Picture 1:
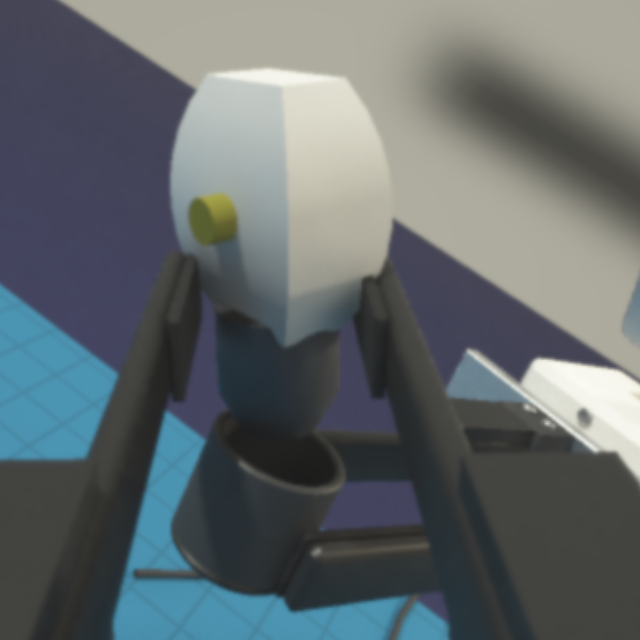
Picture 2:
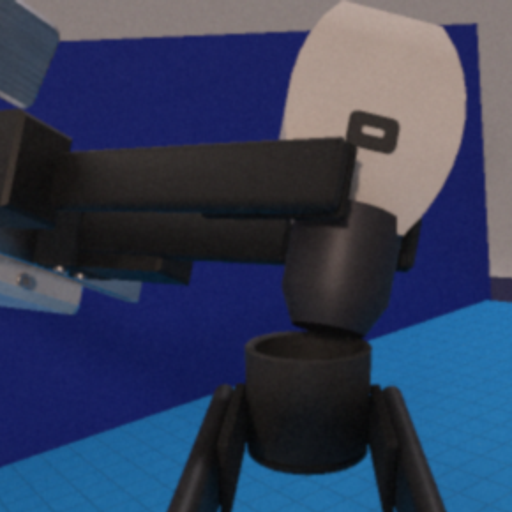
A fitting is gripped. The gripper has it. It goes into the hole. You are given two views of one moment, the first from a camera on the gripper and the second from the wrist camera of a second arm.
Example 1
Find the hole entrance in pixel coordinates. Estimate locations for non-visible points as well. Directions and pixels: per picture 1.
(281, 445)

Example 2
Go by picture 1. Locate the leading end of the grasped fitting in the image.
(278, 419)

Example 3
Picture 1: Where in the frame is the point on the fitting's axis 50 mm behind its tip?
(275, 155)

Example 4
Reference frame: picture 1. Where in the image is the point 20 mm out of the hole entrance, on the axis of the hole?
(323, 353)

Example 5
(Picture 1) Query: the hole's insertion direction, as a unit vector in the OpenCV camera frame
[-0.38, 0.88, 0.28]

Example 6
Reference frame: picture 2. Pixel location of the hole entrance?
(308, 344)

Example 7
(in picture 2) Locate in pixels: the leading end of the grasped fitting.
(328, 330)

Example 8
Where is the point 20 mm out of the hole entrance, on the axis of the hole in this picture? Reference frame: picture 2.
(309, 245)

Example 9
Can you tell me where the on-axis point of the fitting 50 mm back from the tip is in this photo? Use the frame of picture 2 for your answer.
(373, 92)

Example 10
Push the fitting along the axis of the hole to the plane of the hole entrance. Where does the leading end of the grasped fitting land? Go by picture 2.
(327, 345)

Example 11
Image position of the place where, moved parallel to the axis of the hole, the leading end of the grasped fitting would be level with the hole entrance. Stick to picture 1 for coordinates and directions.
(272, 432)

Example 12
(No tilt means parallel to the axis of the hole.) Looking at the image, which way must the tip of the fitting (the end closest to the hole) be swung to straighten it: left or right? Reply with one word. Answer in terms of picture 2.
right

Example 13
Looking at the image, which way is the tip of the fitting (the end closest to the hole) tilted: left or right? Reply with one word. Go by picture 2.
left

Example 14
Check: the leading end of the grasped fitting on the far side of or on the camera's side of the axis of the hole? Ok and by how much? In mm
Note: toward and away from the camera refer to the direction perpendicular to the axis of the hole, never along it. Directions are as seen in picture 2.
Camera's side, 0.5 mm

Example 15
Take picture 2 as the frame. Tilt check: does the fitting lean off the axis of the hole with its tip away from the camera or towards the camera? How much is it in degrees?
Towards, 21 deg
